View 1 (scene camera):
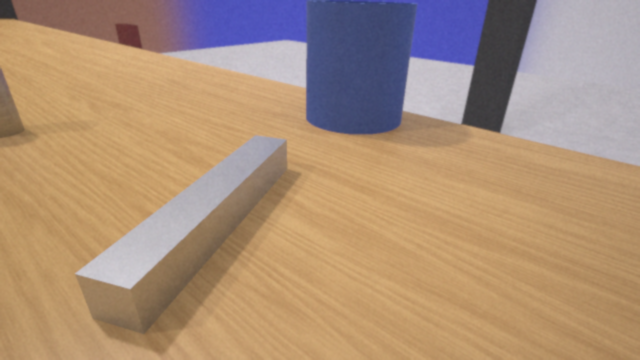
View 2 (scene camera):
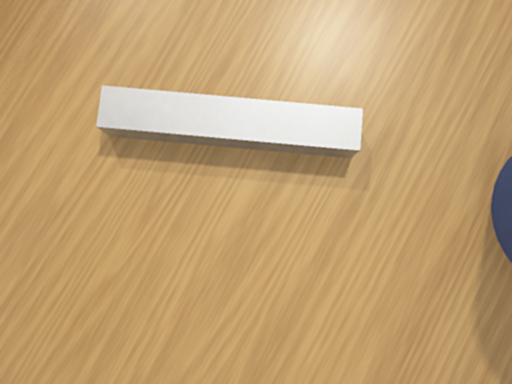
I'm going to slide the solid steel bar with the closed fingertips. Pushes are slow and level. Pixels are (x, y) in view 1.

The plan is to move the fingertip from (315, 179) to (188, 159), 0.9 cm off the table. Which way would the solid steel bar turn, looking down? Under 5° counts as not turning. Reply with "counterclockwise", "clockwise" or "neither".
counterclockwise
